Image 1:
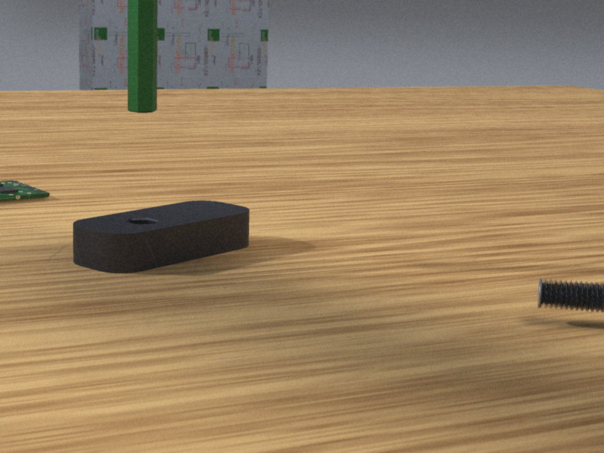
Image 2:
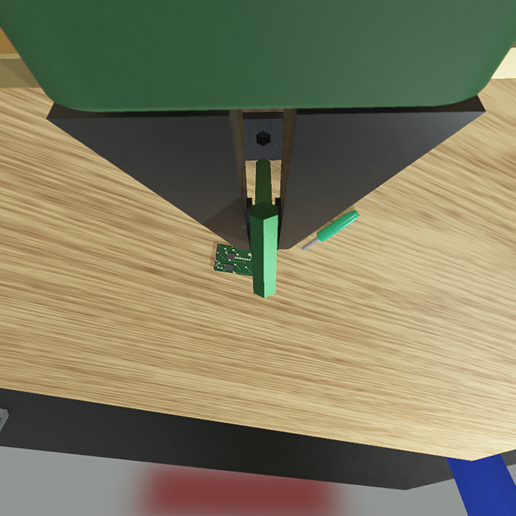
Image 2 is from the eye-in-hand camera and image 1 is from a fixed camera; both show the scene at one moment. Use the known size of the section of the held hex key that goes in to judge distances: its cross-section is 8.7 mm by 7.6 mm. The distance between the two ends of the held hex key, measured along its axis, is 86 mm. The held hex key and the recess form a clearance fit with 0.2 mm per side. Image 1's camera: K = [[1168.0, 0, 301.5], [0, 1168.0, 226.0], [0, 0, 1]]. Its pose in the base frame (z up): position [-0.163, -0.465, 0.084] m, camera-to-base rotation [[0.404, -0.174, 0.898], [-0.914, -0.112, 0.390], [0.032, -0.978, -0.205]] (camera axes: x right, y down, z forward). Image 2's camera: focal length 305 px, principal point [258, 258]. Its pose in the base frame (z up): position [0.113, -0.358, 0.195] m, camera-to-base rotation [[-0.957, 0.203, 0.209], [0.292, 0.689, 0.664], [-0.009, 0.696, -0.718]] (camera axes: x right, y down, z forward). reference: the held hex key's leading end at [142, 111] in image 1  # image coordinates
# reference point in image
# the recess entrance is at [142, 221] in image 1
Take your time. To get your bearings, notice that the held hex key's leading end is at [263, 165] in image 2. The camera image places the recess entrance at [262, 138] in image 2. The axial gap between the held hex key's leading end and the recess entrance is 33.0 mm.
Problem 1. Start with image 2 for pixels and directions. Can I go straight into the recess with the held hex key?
Yes. It's lined up and straight, so slide it straight in.
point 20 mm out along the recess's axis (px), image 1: [142, 155]
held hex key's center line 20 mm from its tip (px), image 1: [142, 43]
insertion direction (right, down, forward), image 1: [-0.03, 0.98, 0.20]
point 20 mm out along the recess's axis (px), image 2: [263, 153]
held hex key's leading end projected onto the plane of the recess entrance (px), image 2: [263, 139]
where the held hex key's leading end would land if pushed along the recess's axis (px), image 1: [141, 220]
